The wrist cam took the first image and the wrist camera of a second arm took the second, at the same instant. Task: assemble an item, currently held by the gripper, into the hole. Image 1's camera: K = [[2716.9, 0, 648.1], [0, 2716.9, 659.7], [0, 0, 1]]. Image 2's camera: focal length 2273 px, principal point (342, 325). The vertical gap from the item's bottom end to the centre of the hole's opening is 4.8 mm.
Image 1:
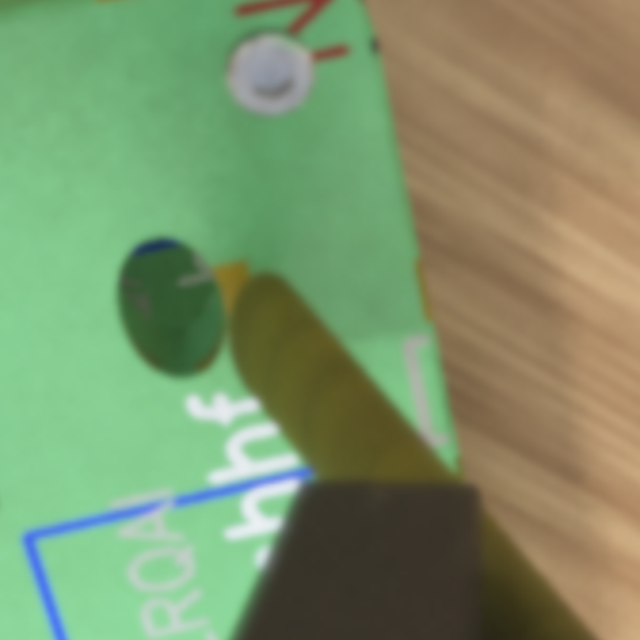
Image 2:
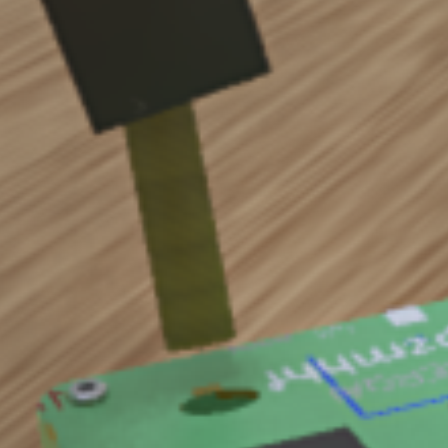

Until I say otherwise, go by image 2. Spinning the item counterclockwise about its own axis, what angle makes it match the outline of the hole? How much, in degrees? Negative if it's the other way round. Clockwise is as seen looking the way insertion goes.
4.7
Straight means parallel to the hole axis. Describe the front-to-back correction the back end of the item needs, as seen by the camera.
Leaning toward the camera
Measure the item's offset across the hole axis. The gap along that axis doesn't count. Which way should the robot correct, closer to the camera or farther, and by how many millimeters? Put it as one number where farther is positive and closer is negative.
-4.3 mm
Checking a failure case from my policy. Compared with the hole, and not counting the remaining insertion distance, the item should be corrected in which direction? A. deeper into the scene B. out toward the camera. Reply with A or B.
B
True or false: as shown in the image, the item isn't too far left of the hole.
False
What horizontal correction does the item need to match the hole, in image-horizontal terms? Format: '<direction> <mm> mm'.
right 1.4 mm
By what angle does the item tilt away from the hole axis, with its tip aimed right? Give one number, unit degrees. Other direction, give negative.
4.7
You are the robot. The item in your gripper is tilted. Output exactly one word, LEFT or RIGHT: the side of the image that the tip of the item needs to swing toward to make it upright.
LEFT
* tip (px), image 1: (268, 336)
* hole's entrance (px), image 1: (171, 309)
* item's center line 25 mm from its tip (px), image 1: (476, 589)
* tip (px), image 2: (201, 344)
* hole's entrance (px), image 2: (220, 401)
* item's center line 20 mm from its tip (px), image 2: (166, 157)
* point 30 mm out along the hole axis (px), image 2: (192, 128)
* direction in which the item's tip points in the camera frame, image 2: [0.17, 0.97, 0.17]
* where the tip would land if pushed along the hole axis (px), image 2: (205, 385)
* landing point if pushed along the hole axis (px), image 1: (256, 287)
